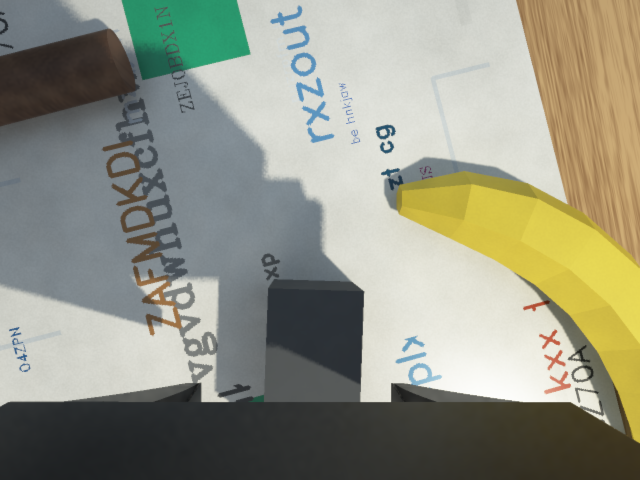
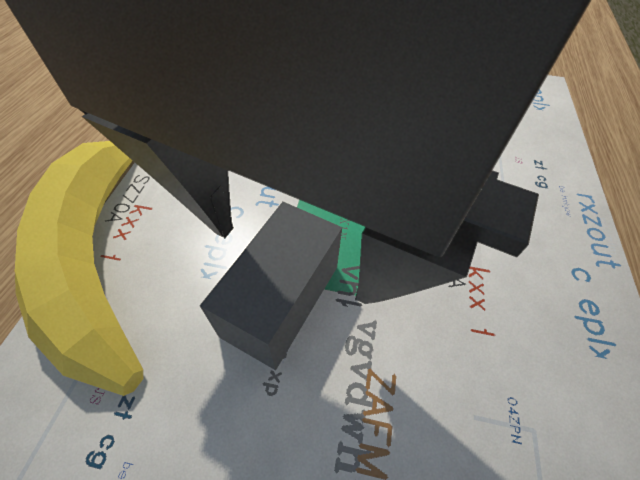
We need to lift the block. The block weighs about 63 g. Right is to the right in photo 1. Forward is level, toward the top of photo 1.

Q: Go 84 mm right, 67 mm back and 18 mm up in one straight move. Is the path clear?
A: Yes.
